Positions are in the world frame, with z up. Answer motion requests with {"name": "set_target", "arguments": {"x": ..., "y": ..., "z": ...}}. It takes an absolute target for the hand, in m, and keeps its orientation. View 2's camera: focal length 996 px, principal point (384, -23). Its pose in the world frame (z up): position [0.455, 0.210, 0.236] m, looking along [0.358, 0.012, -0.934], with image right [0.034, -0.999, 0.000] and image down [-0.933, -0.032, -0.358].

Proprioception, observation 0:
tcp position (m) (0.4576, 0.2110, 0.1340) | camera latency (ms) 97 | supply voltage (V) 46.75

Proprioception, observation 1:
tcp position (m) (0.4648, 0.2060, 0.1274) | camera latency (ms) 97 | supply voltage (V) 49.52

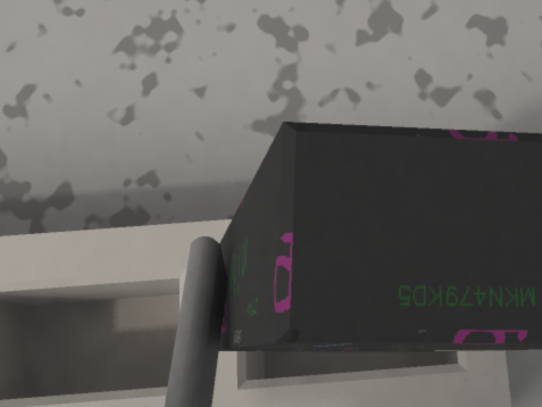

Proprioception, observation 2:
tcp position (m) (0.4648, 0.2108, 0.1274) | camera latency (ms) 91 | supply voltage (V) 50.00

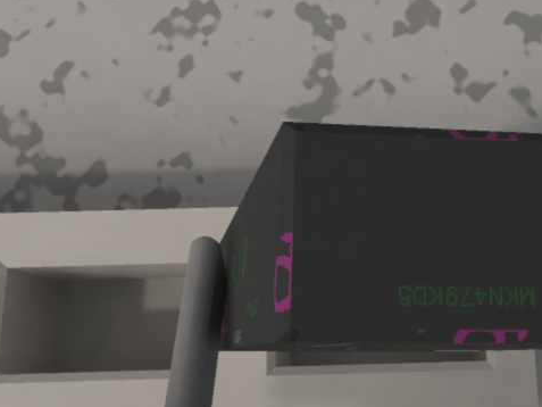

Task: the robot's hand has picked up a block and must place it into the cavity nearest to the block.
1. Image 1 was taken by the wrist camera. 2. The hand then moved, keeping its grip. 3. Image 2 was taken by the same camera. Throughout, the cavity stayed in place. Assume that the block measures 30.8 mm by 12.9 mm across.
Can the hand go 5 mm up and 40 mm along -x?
{"name": "set_target", "arguments": {"x": 0.4248, "y": 0.2108, "z": 0.1324}}
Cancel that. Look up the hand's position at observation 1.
(0.4648, 0.2060, 0.1274)
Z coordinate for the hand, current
0.1274 m
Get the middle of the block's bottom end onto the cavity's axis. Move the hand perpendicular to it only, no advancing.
{"name": "set_target", "arguments": {"x": 0.4654, "y": 0.2045, "z": 0.1274}}
